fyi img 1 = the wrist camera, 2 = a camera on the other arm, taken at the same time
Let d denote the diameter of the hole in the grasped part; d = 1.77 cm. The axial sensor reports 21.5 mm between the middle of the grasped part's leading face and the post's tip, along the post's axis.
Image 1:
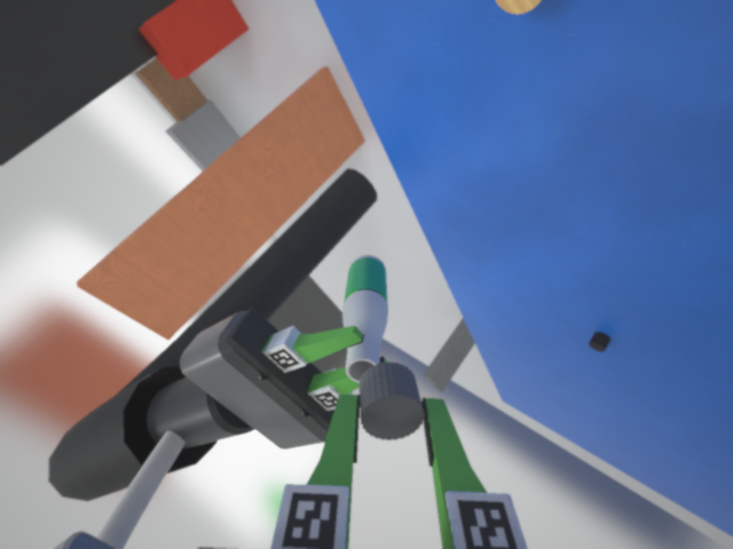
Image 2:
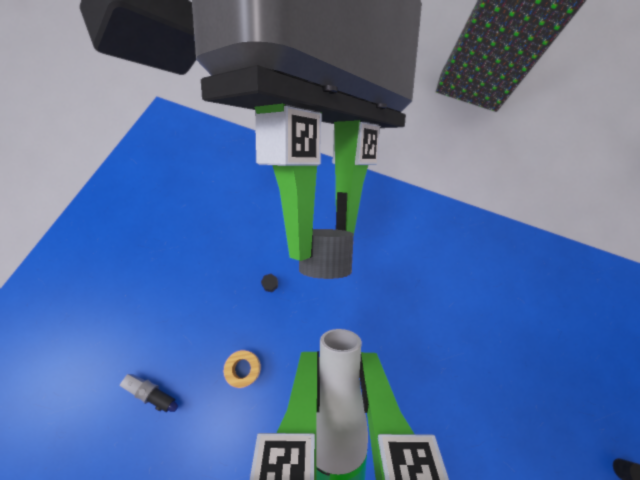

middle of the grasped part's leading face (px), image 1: [387, 384]
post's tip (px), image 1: [362, 371]
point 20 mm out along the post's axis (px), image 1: [361, 406]
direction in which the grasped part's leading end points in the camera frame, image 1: [-0.06, -0.45, 0.89]
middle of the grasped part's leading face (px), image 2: [325, 271]
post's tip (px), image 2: [340, 339]
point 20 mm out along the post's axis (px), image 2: [342, 291]
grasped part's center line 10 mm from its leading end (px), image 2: [326, 247]
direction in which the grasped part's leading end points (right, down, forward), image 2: [-0.03, 0.98, 0.17]
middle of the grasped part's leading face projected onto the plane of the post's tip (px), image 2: [324, 317]
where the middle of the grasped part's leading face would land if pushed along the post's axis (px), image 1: [385, 346]
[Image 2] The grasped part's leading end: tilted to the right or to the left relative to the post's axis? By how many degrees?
0 degrees
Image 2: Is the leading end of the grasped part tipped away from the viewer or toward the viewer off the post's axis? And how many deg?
5 degrees toward
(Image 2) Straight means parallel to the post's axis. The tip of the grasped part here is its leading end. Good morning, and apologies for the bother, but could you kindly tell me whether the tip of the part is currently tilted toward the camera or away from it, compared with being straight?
Toward
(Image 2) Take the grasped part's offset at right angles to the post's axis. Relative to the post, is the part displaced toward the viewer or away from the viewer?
Away from the viewer
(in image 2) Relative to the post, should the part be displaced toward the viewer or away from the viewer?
Toward the viewer
